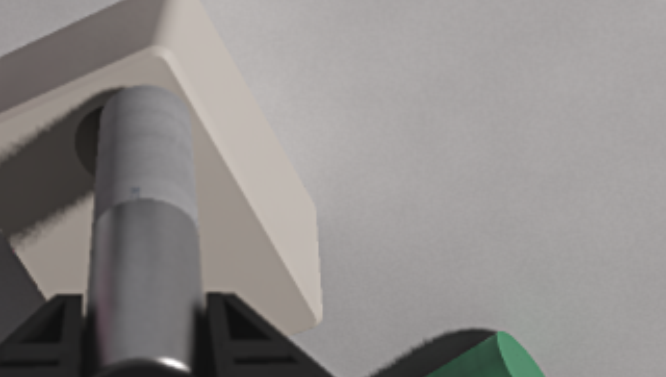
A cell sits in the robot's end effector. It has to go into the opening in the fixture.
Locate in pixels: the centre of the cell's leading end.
(145, 121)

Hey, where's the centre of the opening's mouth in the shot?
(120, 145)

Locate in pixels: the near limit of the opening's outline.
(131, 106)

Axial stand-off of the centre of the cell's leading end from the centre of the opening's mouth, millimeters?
2 mm

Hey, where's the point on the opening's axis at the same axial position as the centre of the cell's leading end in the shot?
(118, 153)

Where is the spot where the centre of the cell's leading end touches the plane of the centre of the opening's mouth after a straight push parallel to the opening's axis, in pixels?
(147, 113)

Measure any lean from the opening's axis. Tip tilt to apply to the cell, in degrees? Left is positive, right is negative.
-9°

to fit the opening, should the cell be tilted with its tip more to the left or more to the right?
right

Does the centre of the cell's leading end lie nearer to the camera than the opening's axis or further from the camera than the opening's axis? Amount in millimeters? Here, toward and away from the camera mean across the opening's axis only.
Nearer, 7 mm

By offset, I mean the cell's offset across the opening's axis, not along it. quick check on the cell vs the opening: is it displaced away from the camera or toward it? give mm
toward the camera, 7 mm

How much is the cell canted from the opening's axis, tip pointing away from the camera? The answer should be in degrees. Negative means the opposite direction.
-3

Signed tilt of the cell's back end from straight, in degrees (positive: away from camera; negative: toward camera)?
+3°

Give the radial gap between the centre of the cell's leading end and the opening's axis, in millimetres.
8 mm
